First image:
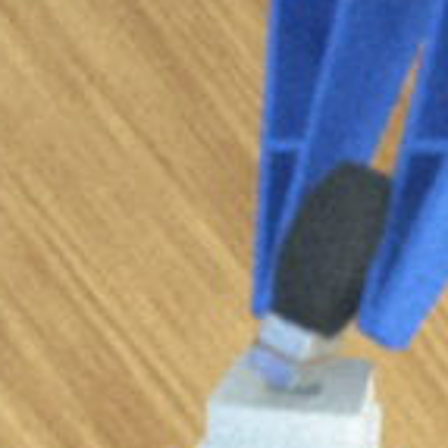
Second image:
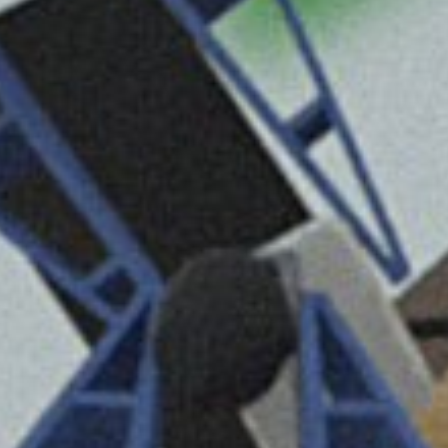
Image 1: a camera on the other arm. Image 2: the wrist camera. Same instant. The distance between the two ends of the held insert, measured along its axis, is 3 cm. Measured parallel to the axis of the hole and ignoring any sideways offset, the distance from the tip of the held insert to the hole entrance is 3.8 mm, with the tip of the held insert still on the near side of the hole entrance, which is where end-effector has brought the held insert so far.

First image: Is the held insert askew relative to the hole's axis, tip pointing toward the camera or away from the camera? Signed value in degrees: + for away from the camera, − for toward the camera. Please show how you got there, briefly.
If it were straight, the held insert would be seen about 71° from end-on
It's seen about 71° from end-on
Its rear end leans 71 - 71 = 0°
=> 0
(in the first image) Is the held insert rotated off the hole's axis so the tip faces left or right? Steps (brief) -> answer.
Tip at (287, 372)
30 mm back along its center line: (365, 171)
If it were straight, that would be at (296, 157)
The difference has a component of 70.1 px right
At about 7.63 px/mm, that's 70.1 / 7.63 = 9.2 mm
Its rear end leans asin(9.2 / 30) = 18° that way, so its tip points left
=> left
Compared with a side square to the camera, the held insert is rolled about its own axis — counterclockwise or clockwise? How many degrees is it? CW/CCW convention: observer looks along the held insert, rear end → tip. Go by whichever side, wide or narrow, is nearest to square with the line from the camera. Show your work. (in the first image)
Across its tip, its midline runs from (266, 359) to (309, 384)
Square to the camera, that would run from (262, 362) to (313, 381)
So it's rolled about 25° clockwise
=> clockwise, 25 degrees
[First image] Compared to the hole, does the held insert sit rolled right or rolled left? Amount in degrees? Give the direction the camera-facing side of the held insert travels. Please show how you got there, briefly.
Across its tip, its midline runs from (266, 359) to (309, 384)
Matched to the hole, that would run from (262, 361) to (313, 382)
So it's rolled about 23° left
=> left, 23 degrees
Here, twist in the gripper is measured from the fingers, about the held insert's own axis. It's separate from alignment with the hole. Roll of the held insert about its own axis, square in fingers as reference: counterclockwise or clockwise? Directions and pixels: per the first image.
counterclockwise
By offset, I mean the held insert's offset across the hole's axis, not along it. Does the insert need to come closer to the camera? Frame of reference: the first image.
No.
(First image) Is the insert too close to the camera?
Yes.
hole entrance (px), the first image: (296, 380)
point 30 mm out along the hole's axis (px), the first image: (304, 178)
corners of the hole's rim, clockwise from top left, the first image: (275, 364), (328, 369), (317, 397), (260, 391)
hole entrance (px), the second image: (307, 350)
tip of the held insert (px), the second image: (277, 298)
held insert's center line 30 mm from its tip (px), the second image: (183, 356)
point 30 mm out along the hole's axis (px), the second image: (293, 370)
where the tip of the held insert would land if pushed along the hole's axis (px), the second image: (279, 297)
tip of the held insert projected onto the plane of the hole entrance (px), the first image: (286, 397)
